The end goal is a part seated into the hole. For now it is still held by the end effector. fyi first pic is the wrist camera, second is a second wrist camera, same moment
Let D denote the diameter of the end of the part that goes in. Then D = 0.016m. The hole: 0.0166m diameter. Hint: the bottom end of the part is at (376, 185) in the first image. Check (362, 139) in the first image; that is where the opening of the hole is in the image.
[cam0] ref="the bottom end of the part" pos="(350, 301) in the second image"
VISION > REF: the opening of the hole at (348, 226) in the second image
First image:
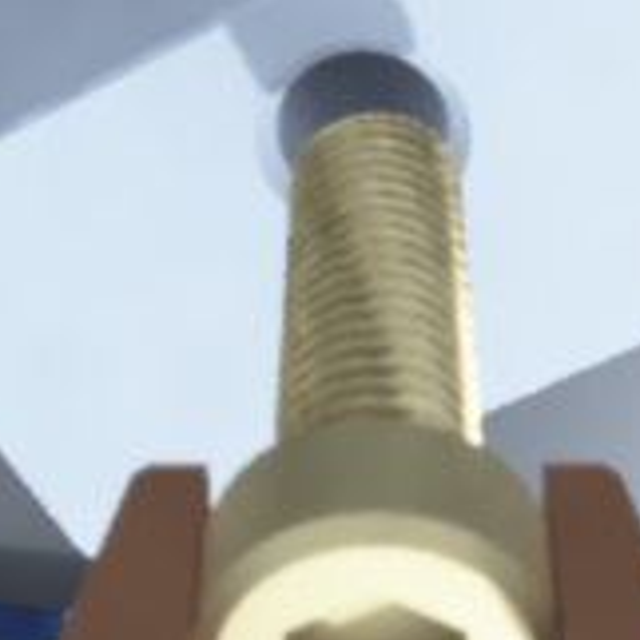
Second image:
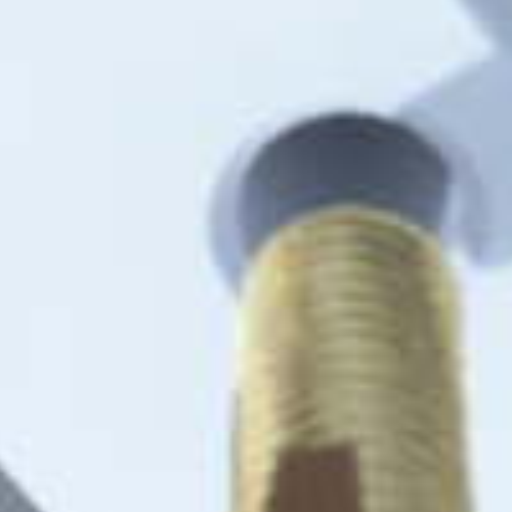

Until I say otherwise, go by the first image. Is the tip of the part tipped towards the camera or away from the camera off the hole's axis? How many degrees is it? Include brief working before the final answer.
If it were straight, the part would be seen about 30° from end-on
It's seen about 30° from end-on
Its back end leans 30 - 30 = 0°
Final answer: 0°
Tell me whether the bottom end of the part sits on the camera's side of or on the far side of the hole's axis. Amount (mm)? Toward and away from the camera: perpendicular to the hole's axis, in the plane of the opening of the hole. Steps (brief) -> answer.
The first image: tip at (376, 185), hole at (362, 139)
The second image: tip at (350, 301), hole at (348, 226)
Let g be the gap along the axis, d the offset away from the first image's camera, and s the offset to the right in the first image
s ≈ 1.3 mm
In the first image it looks 4.2 mm out along the axis: 0.48 g + 0.88 d - 0.01 s = 4.2
In the second image it looks 0.2 mm across the axis (right is positive): -0.99 d + 0.12 s = 0.2
Solving: g = 8.9 mm, d = 0.0 mm
Final answer: 0.0 mm
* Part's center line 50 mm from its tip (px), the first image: (376, 531)
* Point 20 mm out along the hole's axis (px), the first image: (361, 250)
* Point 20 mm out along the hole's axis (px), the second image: (348, 369)
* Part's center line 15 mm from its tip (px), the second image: (350, 414)
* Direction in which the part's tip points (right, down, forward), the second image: [0.00, -0.55, 0.83]
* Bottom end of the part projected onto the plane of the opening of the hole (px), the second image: (351, 241)
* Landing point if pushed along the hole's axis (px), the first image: (376, 138)
